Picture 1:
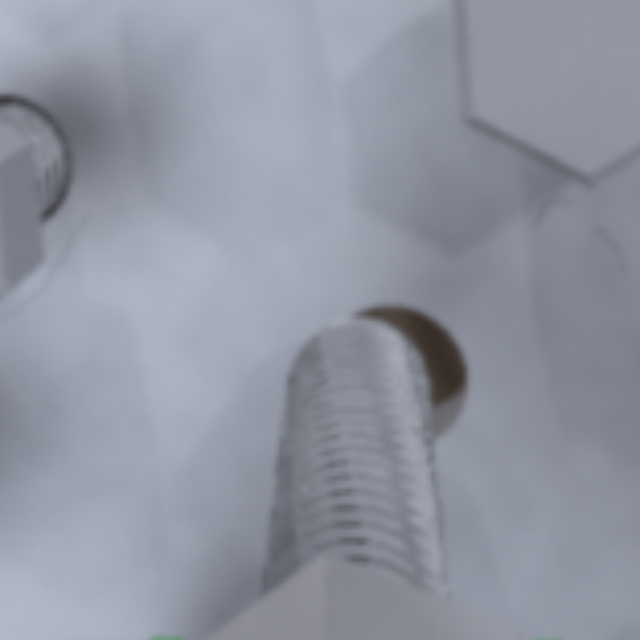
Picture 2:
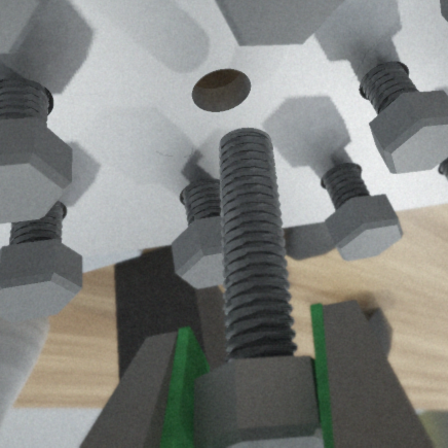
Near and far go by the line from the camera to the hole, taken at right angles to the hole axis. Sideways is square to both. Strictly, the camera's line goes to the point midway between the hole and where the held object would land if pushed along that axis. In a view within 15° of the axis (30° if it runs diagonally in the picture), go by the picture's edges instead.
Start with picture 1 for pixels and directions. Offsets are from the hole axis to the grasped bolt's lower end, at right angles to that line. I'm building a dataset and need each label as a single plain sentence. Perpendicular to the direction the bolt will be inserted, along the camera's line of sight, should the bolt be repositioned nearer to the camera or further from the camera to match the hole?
It should be repositioned further from the camera.

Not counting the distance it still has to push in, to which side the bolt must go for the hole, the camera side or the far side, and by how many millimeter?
To the far side, 2.8 mm.

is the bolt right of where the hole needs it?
no

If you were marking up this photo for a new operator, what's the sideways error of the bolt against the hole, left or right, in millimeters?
Left, 1.9 mm

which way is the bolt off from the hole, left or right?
left

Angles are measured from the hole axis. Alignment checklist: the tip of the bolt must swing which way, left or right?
right

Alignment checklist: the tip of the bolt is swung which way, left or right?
left
